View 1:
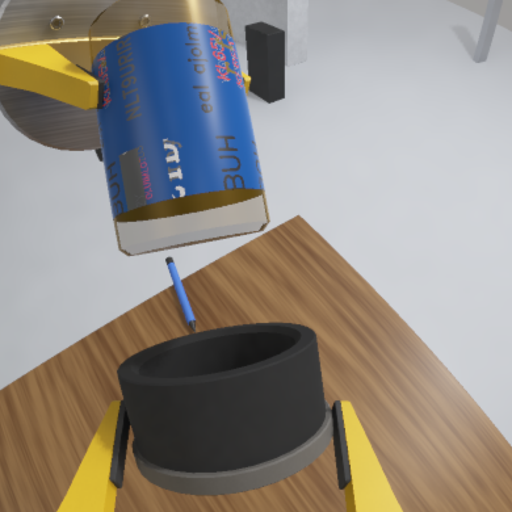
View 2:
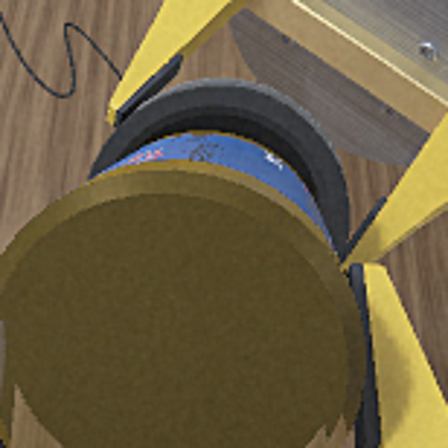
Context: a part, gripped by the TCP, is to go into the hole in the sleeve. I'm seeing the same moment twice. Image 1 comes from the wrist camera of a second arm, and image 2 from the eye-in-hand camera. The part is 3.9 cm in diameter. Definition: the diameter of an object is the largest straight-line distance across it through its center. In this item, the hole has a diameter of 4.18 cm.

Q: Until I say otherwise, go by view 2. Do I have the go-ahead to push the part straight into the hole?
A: Yes. It's lined up and straight, so guide it straight in.
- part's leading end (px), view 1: x=195, y=243
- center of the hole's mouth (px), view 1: x=215, y=347
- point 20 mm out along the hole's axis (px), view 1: x=200, y=272
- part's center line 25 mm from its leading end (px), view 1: x=178, y=148
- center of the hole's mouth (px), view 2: x=215, y=220
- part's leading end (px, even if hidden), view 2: x=205, y=247
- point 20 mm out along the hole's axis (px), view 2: x=209, y=239
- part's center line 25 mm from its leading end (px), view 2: x=194, y=281
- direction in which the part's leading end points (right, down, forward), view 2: [0.06, 0.00, 1.00]
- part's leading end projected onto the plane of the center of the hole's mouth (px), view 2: x=214, y=220
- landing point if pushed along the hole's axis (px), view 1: x=215, y=347
